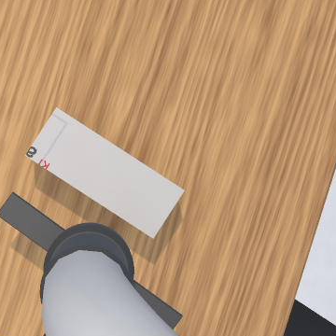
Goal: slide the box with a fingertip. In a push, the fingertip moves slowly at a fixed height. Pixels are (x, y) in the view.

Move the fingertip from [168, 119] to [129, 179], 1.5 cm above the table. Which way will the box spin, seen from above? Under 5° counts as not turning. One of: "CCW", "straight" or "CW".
CW
